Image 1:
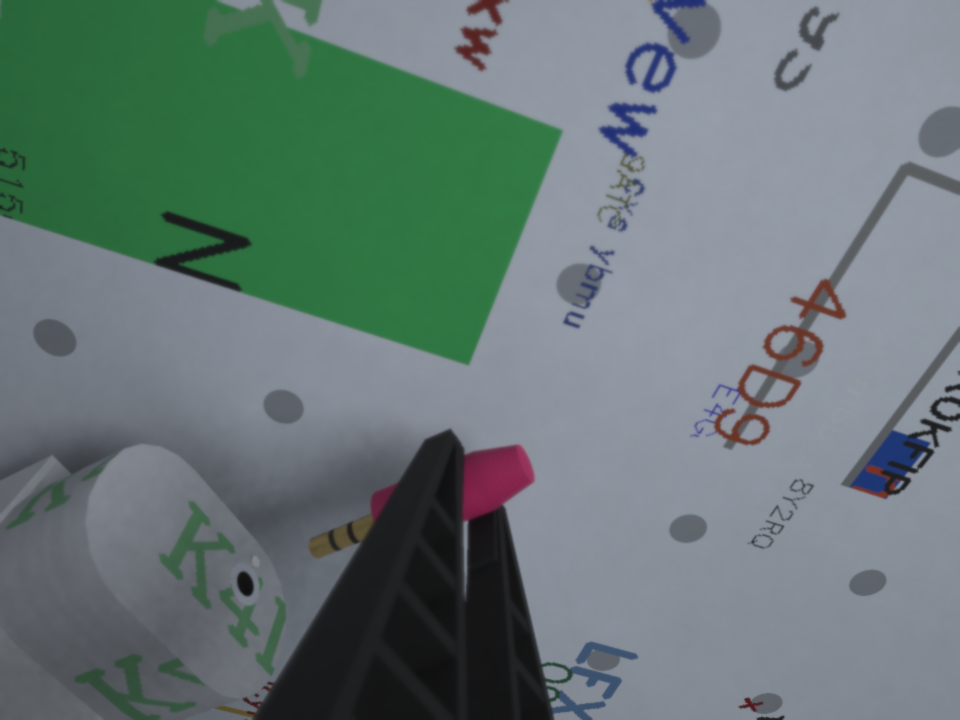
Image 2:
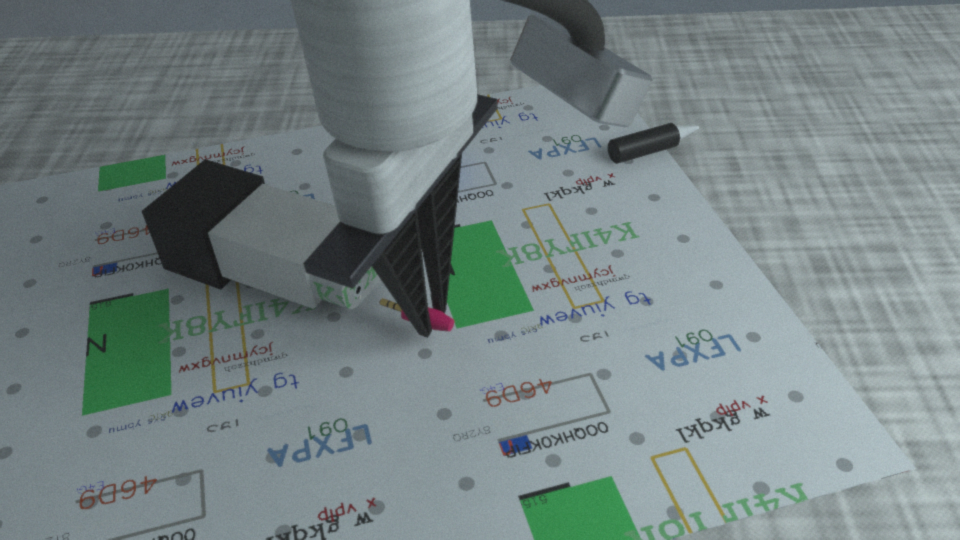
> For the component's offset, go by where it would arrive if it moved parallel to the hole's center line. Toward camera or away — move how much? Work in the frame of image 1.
2 mm toward the camera.
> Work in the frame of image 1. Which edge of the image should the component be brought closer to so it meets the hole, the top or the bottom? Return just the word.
bottom
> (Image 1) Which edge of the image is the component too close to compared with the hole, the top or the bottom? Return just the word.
top
